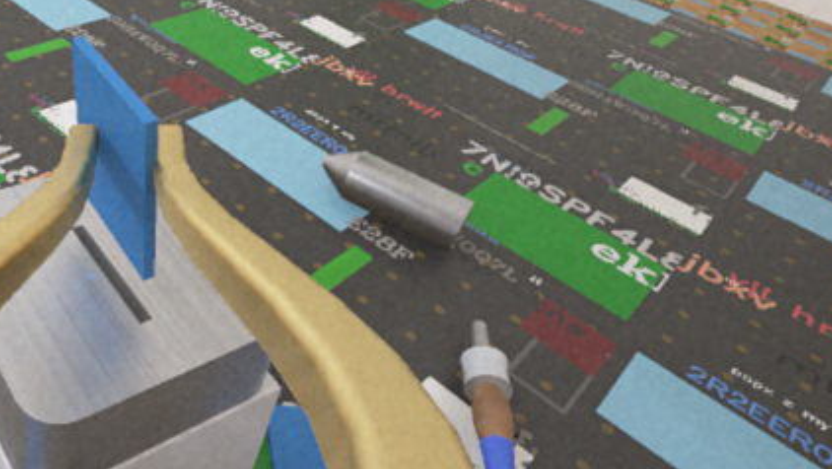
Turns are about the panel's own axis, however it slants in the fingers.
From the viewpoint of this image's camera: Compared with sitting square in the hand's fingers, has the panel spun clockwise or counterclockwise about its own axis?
Counterclockwise
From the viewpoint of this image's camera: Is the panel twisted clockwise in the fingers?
No
